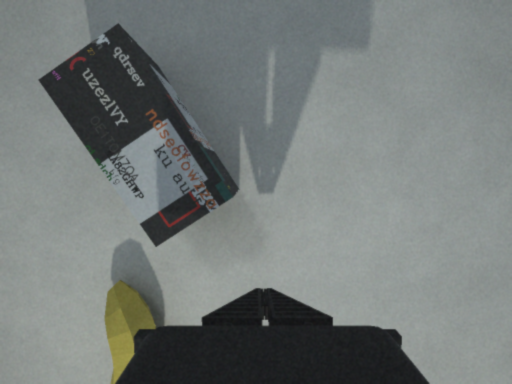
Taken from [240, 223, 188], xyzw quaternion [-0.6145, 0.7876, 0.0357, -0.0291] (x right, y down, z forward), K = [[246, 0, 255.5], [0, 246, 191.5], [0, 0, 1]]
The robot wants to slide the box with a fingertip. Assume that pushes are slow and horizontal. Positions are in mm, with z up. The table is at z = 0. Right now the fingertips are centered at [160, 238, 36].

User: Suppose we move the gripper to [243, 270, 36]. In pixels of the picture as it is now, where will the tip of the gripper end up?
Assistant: [180, 182]

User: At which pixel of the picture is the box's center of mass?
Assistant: [157, 144]

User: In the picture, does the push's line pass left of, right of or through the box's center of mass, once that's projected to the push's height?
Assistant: Through it

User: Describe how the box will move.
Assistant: It slides along with almost no turn.

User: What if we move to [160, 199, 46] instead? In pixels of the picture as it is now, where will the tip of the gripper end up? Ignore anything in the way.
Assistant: [327, 288]

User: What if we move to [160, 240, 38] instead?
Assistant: [260, 297]

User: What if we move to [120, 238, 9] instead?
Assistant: [275, 325]

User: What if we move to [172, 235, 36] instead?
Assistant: [263, 275]
